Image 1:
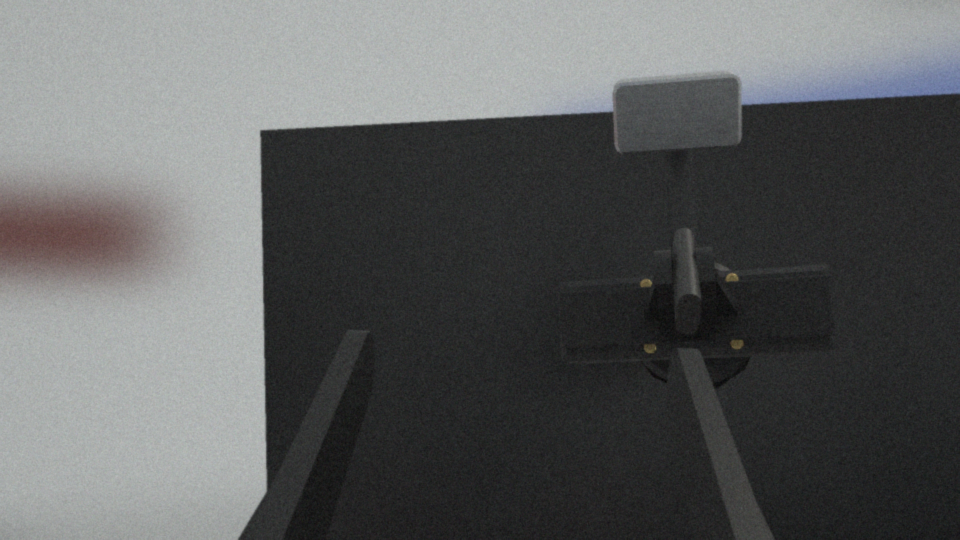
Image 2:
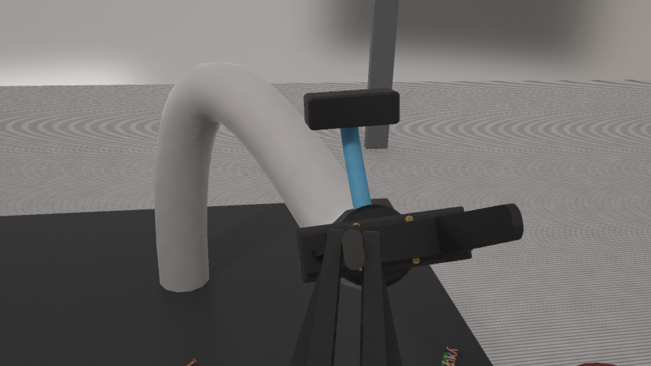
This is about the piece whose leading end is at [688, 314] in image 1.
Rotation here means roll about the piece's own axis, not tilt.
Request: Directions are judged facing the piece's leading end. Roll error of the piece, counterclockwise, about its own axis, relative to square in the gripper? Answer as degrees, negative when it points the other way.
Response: -10
